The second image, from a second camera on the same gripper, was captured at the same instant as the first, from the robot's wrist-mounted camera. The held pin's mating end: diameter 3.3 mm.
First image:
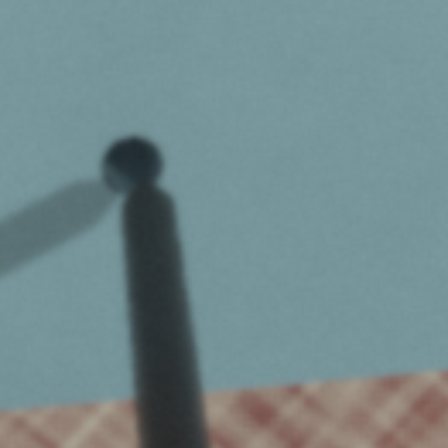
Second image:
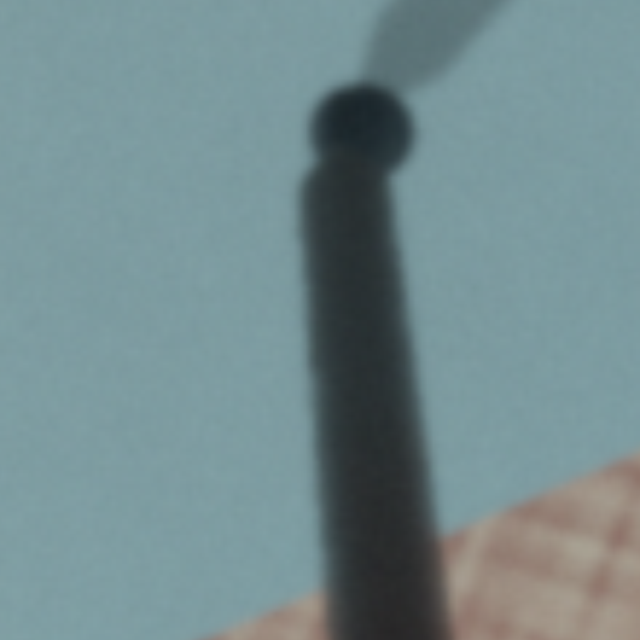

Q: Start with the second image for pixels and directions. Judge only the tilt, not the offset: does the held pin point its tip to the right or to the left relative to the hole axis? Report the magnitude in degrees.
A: left, 4°

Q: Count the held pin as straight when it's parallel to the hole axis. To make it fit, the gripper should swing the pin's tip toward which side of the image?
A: Right

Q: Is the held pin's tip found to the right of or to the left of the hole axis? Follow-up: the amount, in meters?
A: left, 0.001 m

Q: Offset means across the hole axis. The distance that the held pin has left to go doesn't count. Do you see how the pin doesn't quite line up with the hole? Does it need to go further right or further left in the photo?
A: It needs to go further right.

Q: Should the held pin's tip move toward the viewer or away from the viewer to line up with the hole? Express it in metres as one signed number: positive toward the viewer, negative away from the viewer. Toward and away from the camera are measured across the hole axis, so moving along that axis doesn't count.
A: 0.000

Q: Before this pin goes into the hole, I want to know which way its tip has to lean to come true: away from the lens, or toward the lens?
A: Toward the lens

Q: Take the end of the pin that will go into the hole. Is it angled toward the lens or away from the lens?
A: Away from the lens
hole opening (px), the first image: (132, 166)
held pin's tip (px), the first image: (144, 181)
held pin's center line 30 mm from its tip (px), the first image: (169, 405)
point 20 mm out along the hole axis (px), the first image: (177, 292)
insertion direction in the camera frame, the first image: [-0.15, -0.19, 0.97]
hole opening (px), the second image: (361, 133)
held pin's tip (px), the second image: (340, 147)
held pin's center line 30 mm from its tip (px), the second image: (378, 519)
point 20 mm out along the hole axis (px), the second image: (341, 382)
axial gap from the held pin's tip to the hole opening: 0.002 m
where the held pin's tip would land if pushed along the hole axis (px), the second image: (342, 129)
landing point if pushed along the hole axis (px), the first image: (141, 172)

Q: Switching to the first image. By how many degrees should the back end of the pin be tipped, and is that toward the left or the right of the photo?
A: 5°, toward the right.

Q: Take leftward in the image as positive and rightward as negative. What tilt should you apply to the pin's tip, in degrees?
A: 5°
